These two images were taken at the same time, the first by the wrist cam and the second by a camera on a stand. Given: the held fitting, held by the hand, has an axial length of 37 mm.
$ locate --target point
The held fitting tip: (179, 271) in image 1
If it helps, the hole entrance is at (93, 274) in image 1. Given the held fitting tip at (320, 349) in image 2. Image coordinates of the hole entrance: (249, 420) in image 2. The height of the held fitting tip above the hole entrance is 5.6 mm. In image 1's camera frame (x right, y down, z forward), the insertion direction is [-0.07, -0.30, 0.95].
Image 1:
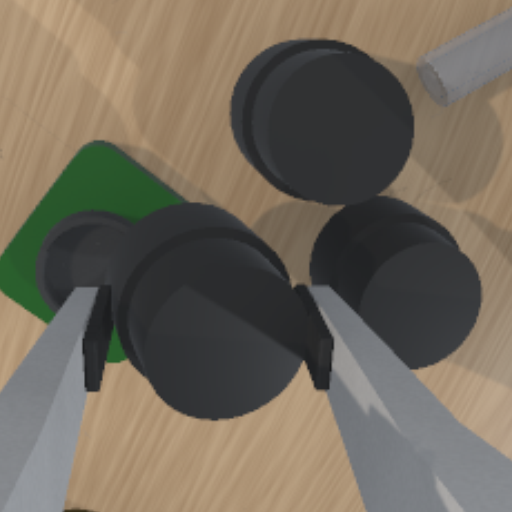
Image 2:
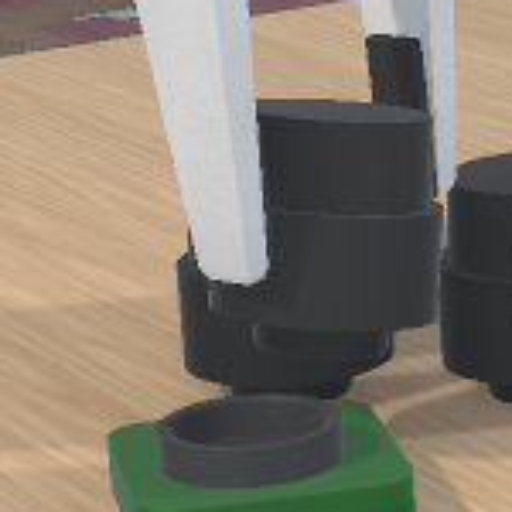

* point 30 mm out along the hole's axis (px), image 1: (85, 329)
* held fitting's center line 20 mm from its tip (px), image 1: (203, 308)
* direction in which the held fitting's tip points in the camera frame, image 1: [-0.23, -0.32, 0.92]
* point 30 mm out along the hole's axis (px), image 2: (234, 226)
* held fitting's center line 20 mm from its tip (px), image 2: (328, 220)
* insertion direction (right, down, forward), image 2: [0.05, 0.96, 0.26]
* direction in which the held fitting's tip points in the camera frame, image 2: [-0.07, 0.99, 0.15]
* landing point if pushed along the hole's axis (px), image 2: (323, 384)
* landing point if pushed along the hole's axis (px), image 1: (177, 263)
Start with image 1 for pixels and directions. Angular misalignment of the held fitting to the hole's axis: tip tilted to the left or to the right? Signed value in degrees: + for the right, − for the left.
-9
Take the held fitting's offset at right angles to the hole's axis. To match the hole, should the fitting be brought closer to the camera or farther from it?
Farther
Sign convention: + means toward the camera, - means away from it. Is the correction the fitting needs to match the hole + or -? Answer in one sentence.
The correction is -.
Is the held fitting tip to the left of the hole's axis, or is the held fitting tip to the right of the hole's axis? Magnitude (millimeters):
19 mm right
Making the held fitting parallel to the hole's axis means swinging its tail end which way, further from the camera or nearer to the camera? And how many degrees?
1 degree nearer
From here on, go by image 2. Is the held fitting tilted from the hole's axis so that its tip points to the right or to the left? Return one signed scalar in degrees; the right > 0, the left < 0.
-7
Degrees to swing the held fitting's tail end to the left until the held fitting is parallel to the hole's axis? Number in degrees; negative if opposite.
7
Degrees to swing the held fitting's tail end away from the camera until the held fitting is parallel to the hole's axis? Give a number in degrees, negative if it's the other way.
-6
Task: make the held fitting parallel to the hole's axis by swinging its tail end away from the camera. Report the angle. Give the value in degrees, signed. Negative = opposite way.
-6
